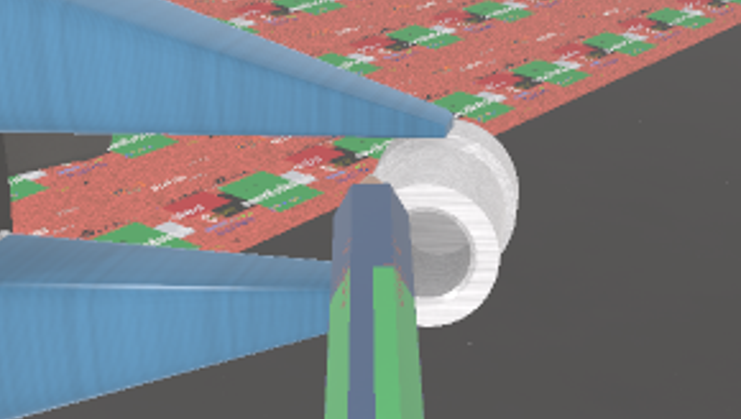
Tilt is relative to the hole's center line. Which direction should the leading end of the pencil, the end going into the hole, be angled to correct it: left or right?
right
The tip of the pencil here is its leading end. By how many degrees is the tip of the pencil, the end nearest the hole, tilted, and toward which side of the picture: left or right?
8° to the left
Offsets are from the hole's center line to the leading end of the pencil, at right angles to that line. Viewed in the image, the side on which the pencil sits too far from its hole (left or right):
Left
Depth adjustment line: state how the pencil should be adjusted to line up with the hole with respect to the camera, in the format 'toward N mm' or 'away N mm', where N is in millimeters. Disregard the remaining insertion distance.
away 8 mm
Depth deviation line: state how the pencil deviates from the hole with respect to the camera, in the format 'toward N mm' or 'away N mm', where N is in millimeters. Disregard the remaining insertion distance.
toward 8 mm
